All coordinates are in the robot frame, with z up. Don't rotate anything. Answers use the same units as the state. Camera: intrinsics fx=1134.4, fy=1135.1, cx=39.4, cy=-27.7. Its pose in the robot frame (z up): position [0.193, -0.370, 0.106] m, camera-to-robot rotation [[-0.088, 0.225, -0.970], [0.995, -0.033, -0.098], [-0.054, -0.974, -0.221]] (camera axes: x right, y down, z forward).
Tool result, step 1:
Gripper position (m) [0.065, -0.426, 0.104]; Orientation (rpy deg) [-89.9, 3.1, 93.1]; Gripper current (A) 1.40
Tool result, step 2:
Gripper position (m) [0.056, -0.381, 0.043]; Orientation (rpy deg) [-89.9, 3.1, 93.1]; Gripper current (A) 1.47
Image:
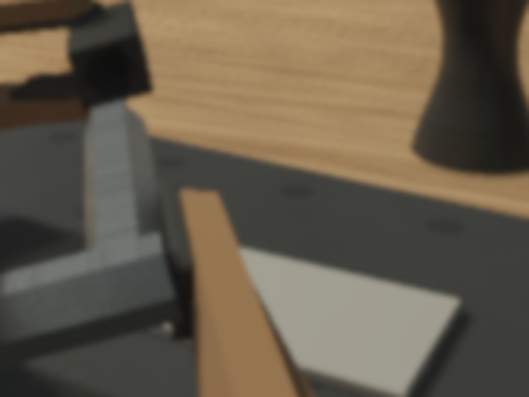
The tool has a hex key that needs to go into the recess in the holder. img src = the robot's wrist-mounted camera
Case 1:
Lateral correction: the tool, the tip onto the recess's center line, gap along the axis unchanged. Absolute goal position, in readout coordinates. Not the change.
[0.056, -0.381, 0.043]
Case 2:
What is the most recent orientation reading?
[-89.9, 3.1, 93.1]
